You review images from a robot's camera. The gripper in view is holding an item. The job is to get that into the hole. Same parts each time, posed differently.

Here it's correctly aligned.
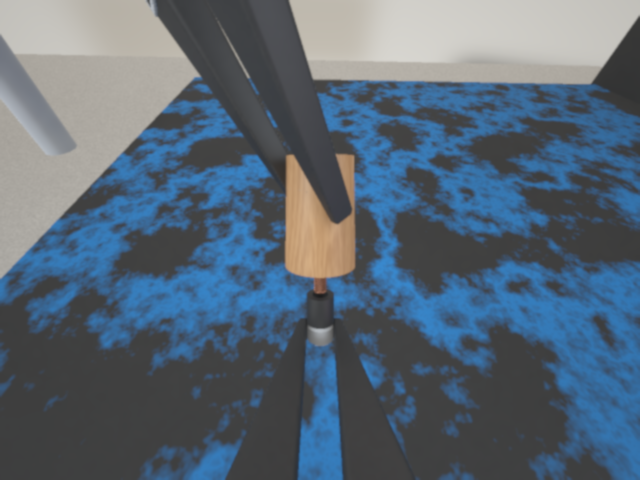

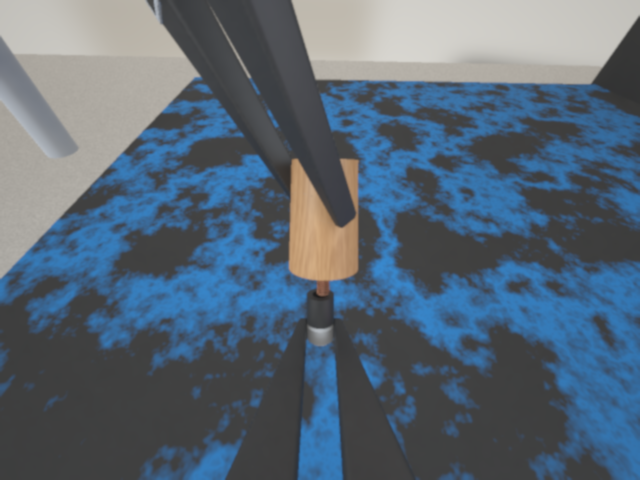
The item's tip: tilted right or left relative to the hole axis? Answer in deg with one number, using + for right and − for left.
-0.6
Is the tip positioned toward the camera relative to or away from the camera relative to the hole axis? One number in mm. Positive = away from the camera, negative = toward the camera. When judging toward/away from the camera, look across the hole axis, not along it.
0.8
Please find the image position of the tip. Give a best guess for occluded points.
(323, 293)
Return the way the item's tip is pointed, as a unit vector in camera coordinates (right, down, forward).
[-0.01, 0.97, 0.24]
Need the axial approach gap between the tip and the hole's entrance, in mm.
0.2 mm

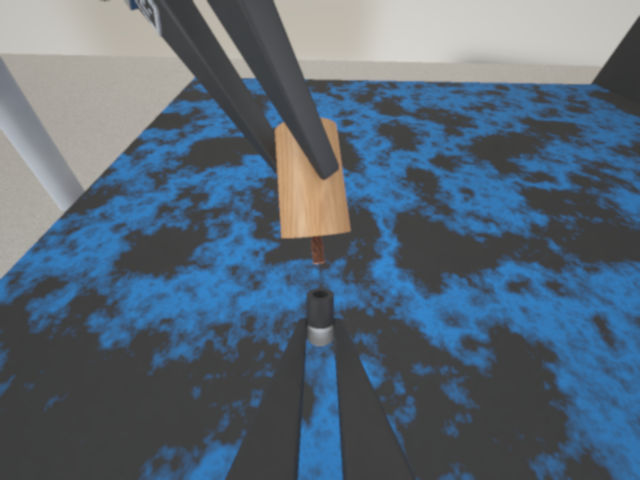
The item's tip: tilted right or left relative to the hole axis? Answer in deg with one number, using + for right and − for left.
5.5
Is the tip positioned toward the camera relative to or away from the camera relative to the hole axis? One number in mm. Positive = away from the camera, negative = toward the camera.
1.3
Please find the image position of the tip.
(318, 262)
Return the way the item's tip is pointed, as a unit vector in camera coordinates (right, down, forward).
[0.10, 0.99, 0.05]
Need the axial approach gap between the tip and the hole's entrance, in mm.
15.2 mm

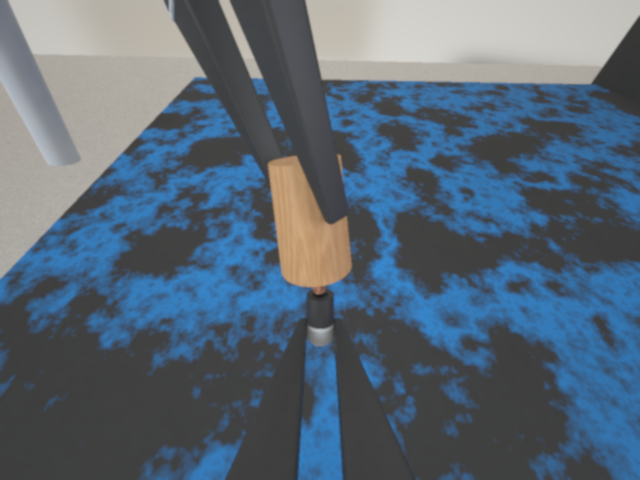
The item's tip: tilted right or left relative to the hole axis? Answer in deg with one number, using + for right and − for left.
5.3
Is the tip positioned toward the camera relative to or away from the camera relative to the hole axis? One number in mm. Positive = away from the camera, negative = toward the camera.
1.2
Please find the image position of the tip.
(319, 290)
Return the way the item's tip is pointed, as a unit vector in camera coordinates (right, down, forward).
[0.09, 0.91, 0.40]
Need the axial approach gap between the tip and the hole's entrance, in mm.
1.3 mm

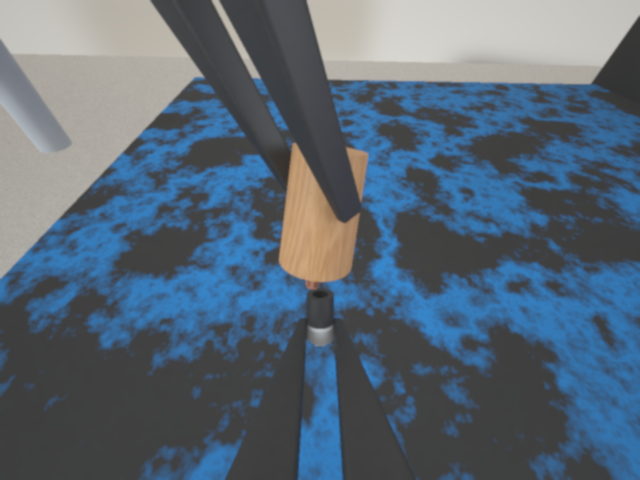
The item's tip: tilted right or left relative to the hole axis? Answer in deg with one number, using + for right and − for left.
-7.0
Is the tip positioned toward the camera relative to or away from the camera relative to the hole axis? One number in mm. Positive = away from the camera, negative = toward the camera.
-1.9
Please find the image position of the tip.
(312, 285)
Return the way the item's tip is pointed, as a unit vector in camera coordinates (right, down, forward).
[-0.12, 0.90, 0.41]
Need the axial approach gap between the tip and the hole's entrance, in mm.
5.2 mm

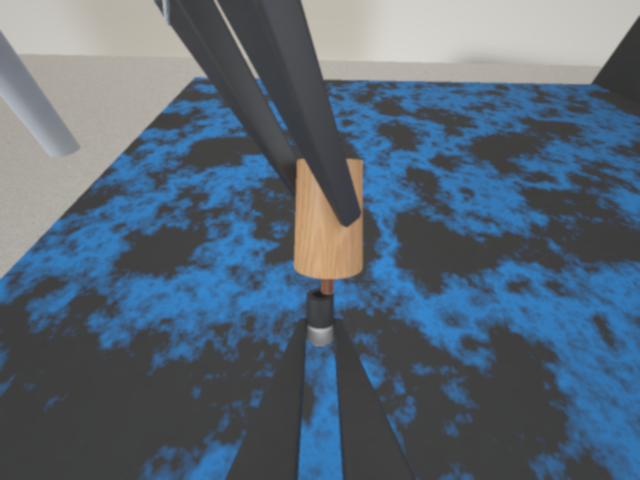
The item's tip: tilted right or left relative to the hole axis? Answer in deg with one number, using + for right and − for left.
-0.5
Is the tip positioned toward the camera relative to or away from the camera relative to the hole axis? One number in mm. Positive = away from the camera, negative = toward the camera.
2.1
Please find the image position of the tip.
(327, 291)
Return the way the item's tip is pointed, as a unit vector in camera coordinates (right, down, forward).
[-0.01, 0.97, 0.23]
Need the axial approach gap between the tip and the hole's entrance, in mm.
0.2 mm

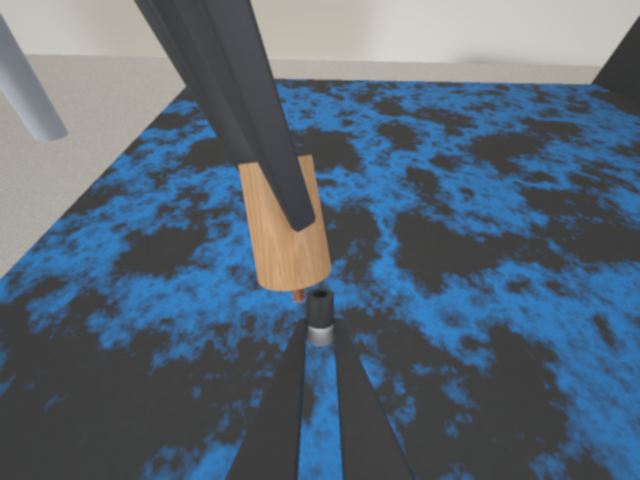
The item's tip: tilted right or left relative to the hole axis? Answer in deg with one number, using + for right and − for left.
7.4
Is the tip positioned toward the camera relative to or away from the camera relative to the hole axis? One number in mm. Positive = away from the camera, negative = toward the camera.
-5.2
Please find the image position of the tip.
(299, 298)
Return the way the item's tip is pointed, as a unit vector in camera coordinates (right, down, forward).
[0.13, 0.95, 0.30]
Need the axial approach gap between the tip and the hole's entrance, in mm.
0.5 mm

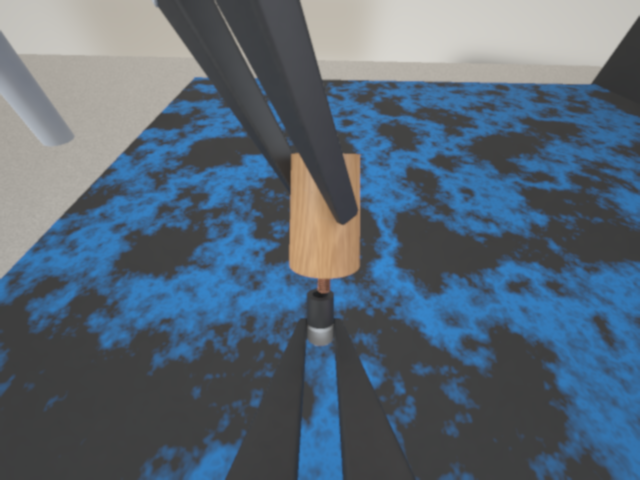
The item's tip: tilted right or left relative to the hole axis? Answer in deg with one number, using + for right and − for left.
-0.5
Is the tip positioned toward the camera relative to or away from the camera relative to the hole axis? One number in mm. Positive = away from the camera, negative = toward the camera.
-0.3
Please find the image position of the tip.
(324, 289)
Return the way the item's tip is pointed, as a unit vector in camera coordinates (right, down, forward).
[-0.01, 0.96, 0.27]
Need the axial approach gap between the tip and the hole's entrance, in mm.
2.3 mm
